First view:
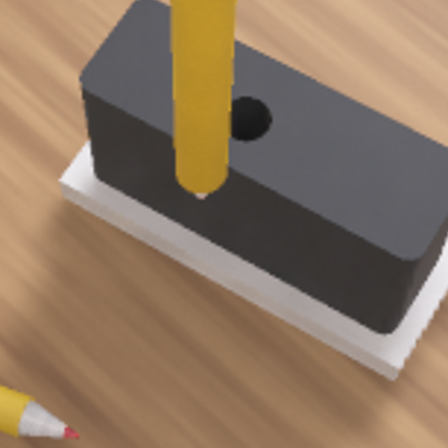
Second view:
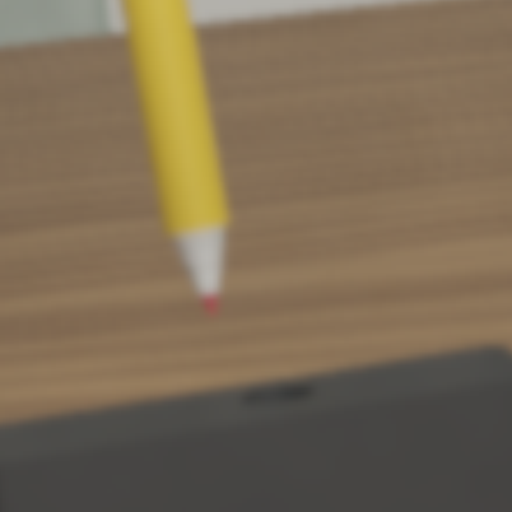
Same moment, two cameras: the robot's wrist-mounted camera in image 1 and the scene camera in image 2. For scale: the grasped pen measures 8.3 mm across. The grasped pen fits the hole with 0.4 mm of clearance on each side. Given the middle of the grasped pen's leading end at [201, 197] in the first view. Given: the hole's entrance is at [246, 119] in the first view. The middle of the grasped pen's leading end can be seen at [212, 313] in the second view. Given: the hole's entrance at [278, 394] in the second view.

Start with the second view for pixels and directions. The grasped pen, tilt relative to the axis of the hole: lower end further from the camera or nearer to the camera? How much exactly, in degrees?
nearer, 3 degrees
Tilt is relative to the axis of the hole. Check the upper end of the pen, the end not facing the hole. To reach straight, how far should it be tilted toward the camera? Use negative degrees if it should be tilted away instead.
3°
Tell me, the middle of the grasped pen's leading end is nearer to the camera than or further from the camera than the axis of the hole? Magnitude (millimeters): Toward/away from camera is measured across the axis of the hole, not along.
further, 19.7 mm
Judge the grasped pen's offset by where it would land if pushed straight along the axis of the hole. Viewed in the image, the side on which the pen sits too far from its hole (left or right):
Left
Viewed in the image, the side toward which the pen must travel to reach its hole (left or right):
Right
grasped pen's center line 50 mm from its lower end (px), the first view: [202, 46]
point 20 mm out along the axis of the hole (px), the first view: [249, 56]
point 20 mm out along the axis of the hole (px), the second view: [256, 231]
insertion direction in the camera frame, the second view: [0.10, 0.95, 0.30]
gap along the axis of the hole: 7.2 mm
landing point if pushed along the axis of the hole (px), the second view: [220, 369]
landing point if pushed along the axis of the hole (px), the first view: [201, 216]
